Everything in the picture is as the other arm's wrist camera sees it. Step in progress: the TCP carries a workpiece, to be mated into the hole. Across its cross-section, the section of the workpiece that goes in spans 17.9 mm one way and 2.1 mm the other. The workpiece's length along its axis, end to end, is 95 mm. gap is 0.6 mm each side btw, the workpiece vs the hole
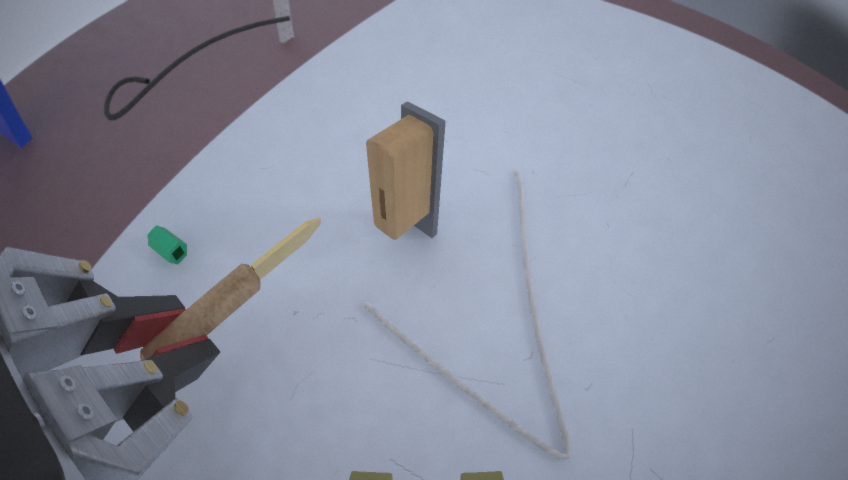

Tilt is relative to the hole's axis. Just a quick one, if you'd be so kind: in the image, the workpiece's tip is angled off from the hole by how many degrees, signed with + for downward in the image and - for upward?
-2°
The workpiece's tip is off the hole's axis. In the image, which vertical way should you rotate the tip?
Down
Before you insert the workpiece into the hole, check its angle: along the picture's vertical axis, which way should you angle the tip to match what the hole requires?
Down
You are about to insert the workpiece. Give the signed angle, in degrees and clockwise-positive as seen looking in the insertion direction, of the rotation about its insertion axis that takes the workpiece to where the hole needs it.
-21°
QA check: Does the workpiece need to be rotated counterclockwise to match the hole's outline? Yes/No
Yes
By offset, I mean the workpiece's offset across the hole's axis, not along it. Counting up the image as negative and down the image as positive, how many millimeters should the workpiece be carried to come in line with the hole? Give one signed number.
+10.5 mm
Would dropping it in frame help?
Yes
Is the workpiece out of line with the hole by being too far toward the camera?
No
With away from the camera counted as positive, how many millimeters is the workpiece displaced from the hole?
10.4 mm
